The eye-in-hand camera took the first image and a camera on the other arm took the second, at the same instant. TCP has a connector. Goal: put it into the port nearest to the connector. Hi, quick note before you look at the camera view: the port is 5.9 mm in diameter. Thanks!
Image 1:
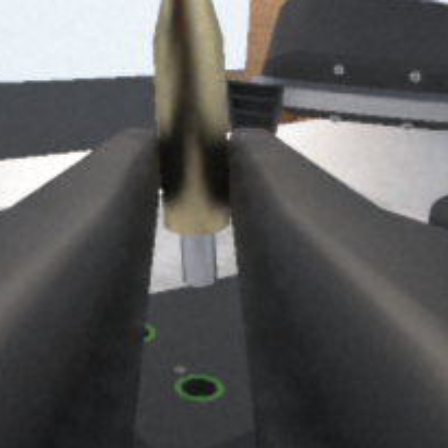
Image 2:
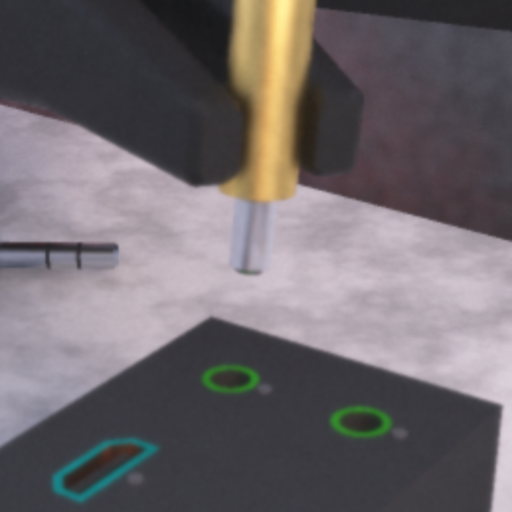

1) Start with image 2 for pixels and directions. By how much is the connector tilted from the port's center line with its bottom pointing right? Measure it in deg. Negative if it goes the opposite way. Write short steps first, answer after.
Bottom at (249, 270)
30 mm back along its center line: (270, 44)
If it were straight, that would be at (252, 50)
The difference has a component of 17.7 px right
At about 7.98 px/mm, that's 17.7 / 7.98 = 2.2 mm
Its top leans asin(2.2 / 30) = 4° that way, so its bottom points left
Answer: -4
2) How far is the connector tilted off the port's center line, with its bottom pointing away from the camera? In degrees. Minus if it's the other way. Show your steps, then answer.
If it were straight, the connector would be seen about 66° from end-on
It's seen about 72° from end-on
Its top leans 72 - 66 = 6° away from the camera, so its bottom points towards the camera
Answer: -6
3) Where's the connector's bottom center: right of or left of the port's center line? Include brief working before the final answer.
Bottom at (249, 270), port at (230, 379)
Gap along the axis ≈ 18.1 mm
Pushed straight in, it lands at (247, 389)
Its miss has a component of 17.0 px right
Scale that way ≈ 7.12 px/mm
Offset = 17.0 / 7.12 = 2.4 mm
Answer: right
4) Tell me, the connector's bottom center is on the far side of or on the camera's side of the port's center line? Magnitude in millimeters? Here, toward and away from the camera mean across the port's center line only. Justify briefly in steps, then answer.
Image 2: bottom at (249, 270), port at (230, 379)
Image 1: bottom at (200, 282), port at (199, 387)
Let g be the gap along the axis, d the offset away from image 2's camera, and s the offset to the right in image 2
s ≈ 2.4 mm
In image 2 it looks 14.6 mm out along the axis: 0.88 g + 0.47 d = 14.6
In image 1 it looks 17.1 mm out along the axis: 0.83 g - 0.53 d + 0.18 s = 17.1
Solving: g = 18.2 mm, d = -3.0 mm
Answer: camera's side, 3.0 mm
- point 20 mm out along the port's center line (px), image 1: (208, 282)
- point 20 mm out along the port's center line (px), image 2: (231, 248)
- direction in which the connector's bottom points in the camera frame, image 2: [-0.04, 0.92, 0.40]
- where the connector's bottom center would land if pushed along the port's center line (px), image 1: (192, 375)
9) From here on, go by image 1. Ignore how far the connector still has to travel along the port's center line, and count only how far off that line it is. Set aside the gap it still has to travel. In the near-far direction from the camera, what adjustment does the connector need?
Move it nearer the camera.
